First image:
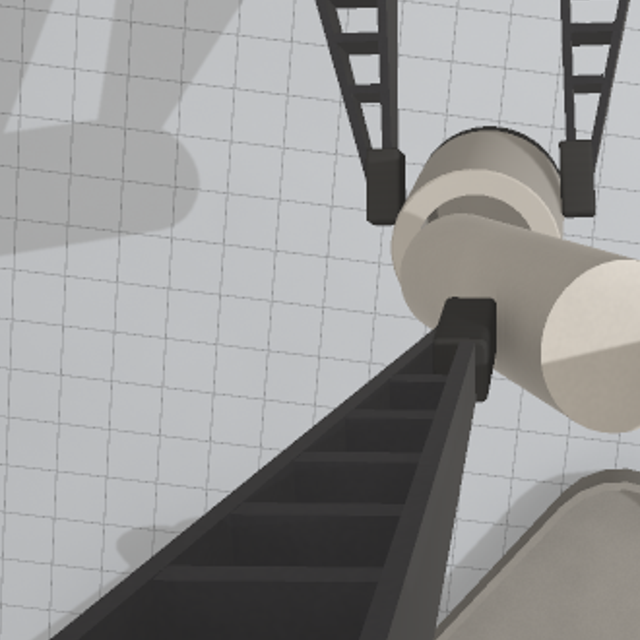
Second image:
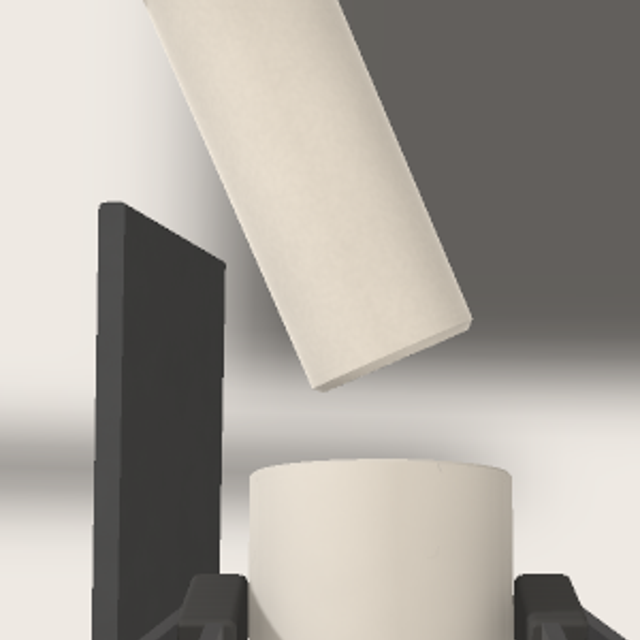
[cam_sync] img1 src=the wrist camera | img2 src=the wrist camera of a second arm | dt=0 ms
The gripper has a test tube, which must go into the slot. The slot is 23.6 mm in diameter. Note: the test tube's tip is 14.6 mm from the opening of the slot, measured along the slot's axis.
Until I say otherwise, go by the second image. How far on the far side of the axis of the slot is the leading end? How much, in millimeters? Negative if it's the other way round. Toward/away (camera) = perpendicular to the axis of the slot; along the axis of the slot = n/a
-1
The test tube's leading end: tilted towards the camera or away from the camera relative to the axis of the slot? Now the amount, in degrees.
away, 11°
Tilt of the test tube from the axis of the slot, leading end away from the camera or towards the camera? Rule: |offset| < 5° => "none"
away
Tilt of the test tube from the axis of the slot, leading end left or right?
right
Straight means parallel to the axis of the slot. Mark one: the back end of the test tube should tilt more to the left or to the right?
right
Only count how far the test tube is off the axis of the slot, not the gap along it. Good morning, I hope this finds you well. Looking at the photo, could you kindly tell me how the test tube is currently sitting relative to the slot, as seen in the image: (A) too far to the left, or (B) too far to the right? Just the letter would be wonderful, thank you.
B
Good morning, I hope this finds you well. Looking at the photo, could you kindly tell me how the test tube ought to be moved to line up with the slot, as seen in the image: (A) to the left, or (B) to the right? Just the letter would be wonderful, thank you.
A
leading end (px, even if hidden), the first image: (458, 273)
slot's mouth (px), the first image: (476, 252)
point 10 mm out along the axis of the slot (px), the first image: (471, 269)
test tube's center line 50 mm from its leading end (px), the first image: (559, 318)
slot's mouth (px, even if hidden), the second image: (380, 475)
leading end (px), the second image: (395, 361)
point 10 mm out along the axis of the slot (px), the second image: (380, 398)
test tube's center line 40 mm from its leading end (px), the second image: (269, 68)
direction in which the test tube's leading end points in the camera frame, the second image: [0.40, 0.91, 0.09]
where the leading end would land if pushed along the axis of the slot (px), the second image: (395, 474)
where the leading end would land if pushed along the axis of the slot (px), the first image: (466, 247)
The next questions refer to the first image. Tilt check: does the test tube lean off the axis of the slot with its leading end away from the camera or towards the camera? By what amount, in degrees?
away, 18°
